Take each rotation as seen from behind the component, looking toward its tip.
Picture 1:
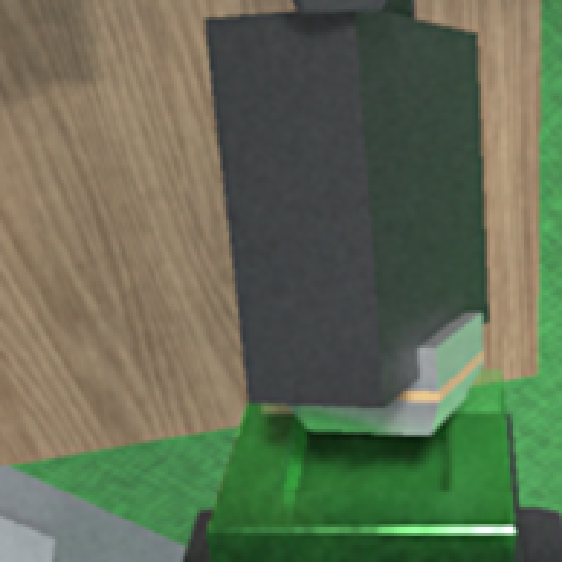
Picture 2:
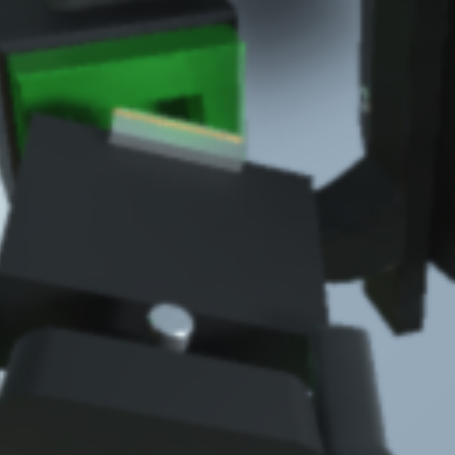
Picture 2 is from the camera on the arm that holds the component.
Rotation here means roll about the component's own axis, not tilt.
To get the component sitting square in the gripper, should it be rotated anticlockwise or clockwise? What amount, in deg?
16° anticlockwise
